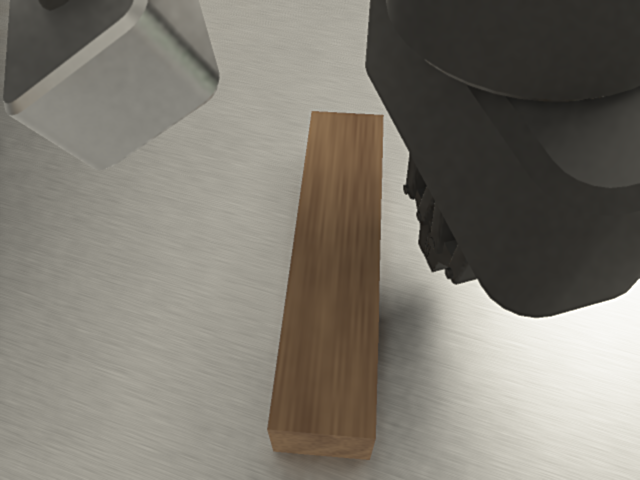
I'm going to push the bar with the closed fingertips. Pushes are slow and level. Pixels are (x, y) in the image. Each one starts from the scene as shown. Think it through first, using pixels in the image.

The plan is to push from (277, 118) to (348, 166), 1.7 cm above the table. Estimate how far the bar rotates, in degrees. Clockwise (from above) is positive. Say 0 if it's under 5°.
Center of mass: (336, 259)
Looking along the push, its line passes 4.4 cm left of the center of mass.
Pushing on the left turns it clockwise.
Answer: 21

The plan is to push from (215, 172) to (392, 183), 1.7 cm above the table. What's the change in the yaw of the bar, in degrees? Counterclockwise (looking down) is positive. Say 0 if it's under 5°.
Center of mass: (336, 259)
Looking along the push, its line passes 4.6 cm left of the center of mass.
Pushing on the left turns it clockwise.
Answer: -35
